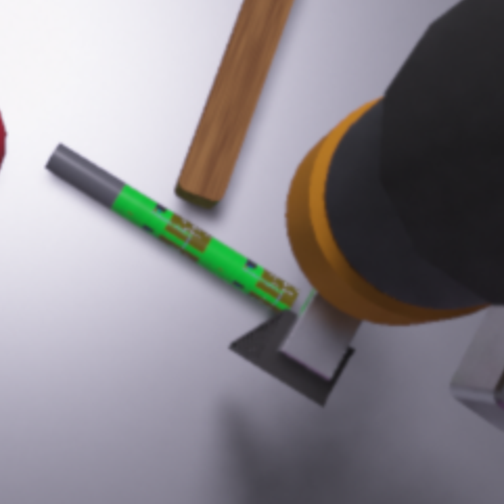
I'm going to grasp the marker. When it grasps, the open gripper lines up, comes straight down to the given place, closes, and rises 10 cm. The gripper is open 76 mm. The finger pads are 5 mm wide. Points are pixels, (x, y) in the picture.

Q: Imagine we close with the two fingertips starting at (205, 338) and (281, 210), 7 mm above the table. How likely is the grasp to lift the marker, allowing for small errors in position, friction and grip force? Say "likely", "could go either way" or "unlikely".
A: likely
